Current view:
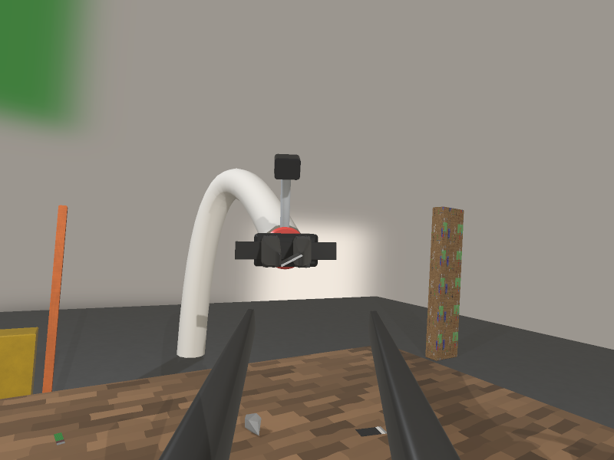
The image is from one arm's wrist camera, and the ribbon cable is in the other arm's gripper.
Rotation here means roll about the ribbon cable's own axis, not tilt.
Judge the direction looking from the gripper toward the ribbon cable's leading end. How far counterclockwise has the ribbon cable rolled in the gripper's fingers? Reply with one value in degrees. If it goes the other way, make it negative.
-27.8

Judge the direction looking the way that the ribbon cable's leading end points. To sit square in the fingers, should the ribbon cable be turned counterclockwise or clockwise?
counterclockwise
